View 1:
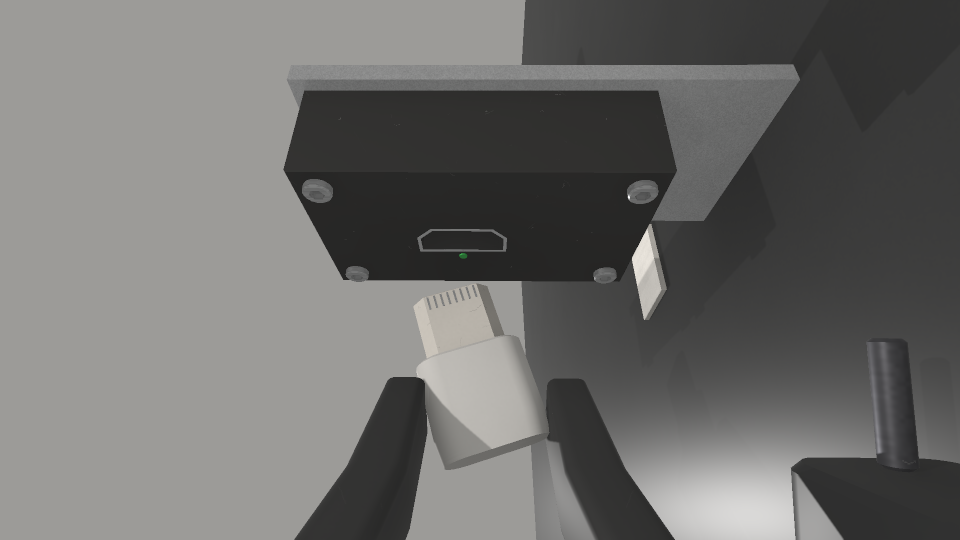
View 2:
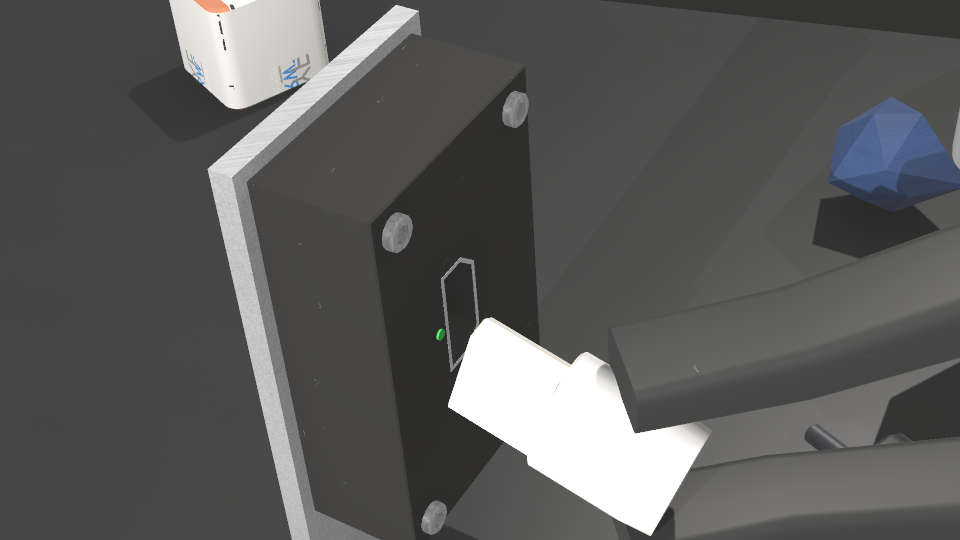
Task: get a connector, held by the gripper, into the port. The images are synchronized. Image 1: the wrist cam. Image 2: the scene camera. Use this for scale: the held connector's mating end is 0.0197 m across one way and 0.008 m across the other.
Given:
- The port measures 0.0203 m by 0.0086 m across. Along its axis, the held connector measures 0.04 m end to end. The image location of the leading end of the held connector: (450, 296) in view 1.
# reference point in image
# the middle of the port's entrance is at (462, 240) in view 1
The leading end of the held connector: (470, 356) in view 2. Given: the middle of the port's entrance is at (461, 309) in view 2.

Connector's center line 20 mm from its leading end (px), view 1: (472, 368)
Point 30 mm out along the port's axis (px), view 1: (458, 357)
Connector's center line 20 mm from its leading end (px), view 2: (574, 419)
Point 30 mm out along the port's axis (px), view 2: (615, 364)
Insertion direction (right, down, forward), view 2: [-0.86, -0.30, 0.42]
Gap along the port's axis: 9 mm
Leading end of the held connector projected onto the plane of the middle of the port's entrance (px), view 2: (422, 338)
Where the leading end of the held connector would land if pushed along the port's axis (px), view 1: (452, 264)

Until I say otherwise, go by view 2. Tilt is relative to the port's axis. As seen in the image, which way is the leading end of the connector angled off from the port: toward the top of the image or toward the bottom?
top

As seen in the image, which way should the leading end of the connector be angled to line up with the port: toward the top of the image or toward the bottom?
bottom

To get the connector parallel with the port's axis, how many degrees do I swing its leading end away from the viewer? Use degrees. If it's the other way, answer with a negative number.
14.2

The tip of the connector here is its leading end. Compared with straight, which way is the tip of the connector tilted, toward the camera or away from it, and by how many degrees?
Toward the camera, 14.2°

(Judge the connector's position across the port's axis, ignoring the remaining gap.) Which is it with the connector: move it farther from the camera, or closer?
Move it farther from the camera, 10 mm.

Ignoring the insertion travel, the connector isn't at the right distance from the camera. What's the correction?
Move it farther from the camera.

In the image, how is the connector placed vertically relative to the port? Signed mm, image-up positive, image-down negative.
-7 mm

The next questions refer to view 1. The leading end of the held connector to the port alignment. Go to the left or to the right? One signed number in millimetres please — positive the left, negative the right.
-2
